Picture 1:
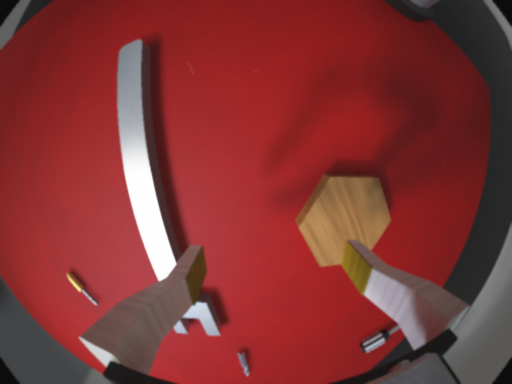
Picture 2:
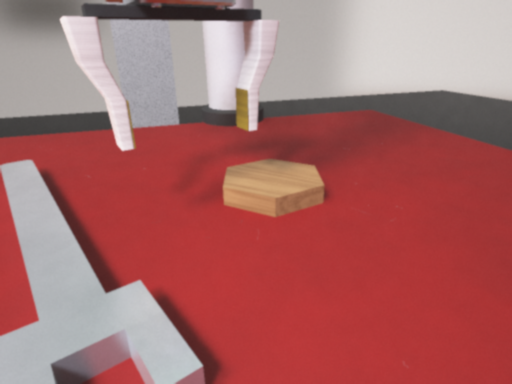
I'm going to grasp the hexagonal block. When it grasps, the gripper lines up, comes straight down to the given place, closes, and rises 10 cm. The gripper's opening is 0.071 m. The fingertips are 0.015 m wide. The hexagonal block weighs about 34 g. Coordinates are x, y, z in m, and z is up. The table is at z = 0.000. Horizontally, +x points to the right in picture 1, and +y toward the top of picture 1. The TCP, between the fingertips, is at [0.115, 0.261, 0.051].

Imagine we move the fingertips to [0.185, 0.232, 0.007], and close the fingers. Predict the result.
A finger hits the hexagonal block on the way in.

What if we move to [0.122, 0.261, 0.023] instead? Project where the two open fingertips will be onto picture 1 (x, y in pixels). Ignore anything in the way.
[227, 234] and [336, 230]

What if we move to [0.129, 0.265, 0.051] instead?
[233, 253] and [367, 244]

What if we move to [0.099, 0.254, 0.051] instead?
[178, 266] and [313, 266]

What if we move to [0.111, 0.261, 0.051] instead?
[198, 258] and [337, 254]
